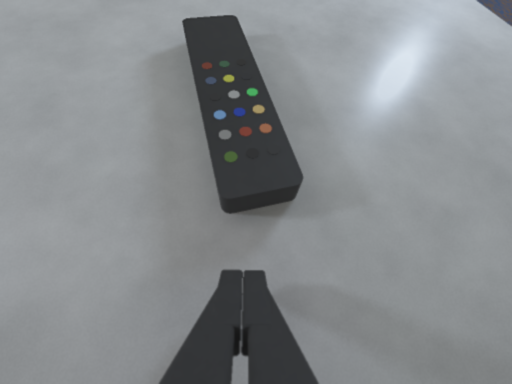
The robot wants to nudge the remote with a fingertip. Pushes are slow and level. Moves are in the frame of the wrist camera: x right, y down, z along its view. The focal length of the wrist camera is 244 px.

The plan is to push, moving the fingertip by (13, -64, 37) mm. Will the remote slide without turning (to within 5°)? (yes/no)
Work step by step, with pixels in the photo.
The push goes from (242, 280) to (268, 148).
In the photo, it goes mostly up.
The center of mass is at (230, 94).
The push's line passes right of the center of mass.
Pushing up, right of the center of mass, turns it counterclockwise.
Answer: no

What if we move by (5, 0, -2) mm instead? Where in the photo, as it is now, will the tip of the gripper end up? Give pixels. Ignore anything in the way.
(255, 283)

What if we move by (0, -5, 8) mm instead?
(243, 262)

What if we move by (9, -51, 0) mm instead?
(264, 163)
